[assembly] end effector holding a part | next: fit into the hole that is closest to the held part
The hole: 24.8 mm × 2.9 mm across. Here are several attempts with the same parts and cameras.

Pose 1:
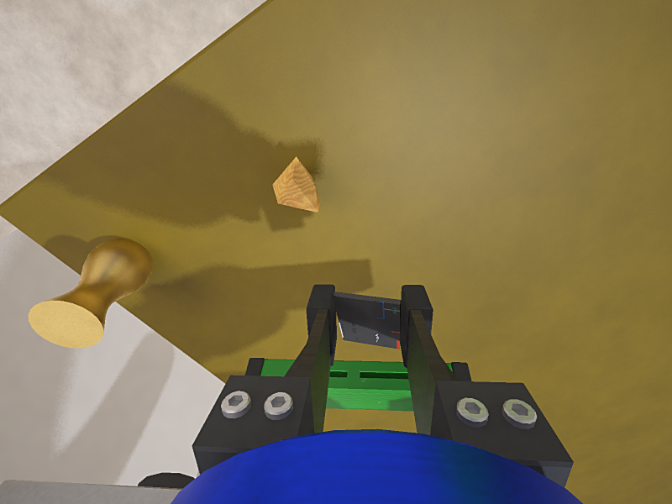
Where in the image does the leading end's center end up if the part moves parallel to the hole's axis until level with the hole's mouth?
[370, 374]

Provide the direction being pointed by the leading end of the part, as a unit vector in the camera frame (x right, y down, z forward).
[0.13, 0.69, 0.71]

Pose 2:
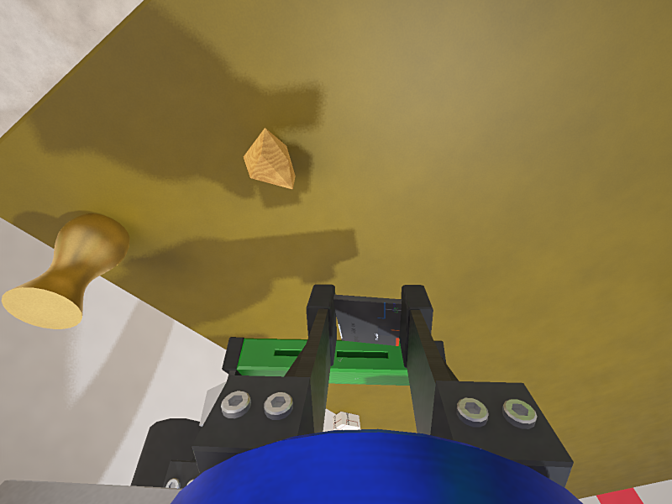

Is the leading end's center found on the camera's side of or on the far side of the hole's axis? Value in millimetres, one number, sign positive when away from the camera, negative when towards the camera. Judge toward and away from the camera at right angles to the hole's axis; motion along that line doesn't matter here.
-3

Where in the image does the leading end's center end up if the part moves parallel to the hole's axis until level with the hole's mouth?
[369, 360]

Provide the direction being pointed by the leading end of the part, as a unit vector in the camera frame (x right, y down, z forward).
[0.10, 0.67, 0.74]
